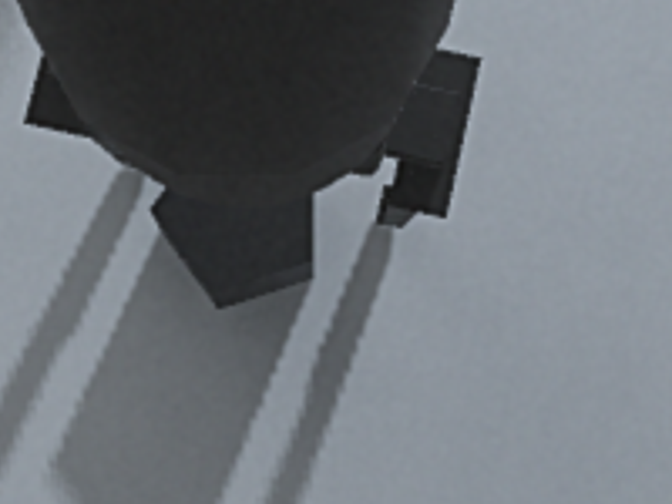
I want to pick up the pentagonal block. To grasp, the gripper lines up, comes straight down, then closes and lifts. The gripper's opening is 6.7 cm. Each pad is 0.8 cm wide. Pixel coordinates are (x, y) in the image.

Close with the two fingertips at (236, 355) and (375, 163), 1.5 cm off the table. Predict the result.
A finger catches its edge, and pushes it aside.
